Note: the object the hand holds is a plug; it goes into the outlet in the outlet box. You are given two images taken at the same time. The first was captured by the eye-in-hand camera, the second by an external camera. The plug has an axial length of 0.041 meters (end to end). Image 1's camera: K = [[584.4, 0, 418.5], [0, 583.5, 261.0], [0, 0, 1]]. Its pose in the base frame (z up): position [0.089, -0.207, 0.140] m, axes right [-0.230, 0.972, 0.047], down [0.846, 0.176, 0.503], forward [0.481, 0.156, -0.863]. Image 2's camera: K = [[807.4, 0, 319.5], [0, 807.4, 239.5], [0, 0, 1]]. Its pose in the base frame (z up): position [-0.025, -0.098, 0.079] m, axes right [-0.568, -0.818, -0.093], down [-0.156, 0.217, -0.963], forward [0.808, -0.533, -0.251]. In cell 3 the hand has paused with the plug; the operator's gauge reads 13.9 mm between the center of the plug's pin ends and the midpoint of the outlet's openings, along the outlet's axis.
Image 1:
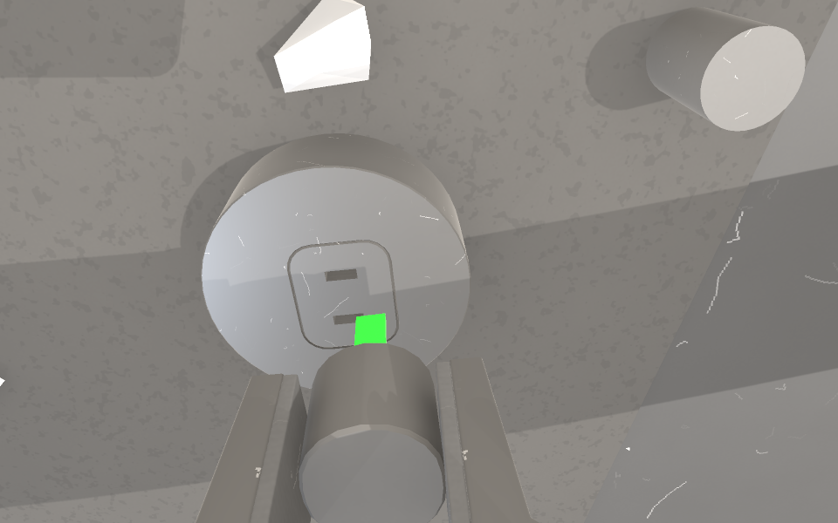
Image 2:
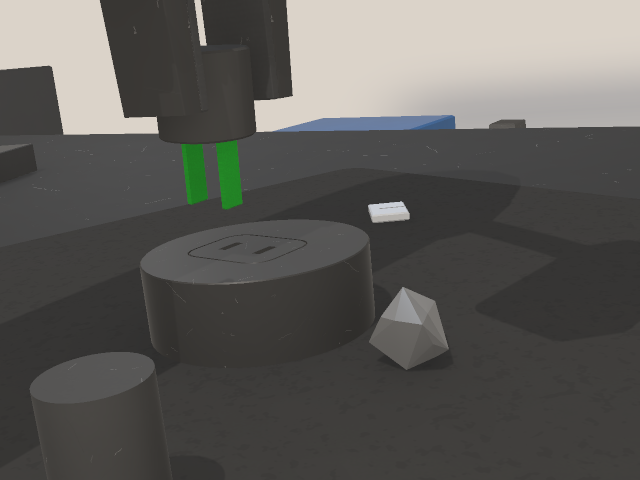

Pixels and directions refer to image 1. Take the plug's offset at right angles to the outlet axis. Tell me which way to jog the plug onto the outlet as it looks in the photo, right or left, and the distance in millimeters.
Left, 8 millimeters

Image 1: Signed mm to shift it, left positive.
8 mm

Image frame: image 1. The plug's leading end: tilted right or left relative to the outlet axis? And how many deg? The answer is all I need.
Left, 0.5°

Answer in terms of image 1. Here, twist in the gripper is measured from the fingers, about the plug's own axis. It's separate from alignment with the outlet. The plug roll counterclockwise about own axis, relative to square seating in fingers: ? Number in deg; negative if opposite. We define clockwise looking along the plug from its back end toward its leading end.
1.7

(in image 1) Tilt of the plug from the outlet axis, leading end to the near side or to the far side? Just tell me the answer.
Far side

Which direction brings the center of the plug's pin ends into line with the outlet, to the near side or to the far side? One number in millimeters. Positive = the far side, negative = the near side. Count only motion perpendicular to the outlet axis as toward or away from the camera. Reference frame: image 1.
-2

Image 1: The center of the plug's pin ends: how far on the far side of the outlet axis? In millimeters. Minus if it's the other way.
2
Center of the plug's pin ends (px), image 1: x=375, y=340
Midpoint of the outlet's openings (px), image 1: x=345, y=297
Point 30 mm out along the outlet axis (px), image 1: x=335, y=382
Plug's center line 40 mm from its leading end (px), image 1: x=373, y=483
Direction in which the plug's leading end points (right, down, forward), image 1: [-0.06, -0.45, 0.89]
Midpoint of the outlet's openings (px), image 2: x=247, y=248
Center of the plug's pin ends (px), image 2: x=215, y=204
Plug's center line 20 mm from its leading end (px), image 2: x=207, y=131
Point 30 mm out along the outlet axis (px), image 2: x=234, y=141
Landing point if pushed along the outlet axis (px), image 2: x=221, y=253
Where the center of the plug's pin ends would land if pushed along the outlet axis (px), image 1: x=376, y=305

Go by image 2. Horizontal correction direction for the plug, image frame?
right

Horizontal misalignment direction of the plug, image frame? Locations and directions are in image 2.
left

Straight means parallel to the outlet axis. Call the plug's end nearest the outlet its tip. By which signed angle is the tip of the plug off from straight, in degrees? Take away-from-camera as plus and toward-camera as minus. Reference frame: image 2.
+3.0°

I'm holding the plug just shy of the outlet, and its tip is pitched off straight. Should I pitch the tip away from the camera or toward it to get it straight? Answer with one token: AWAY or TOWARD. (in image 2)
TOWARD
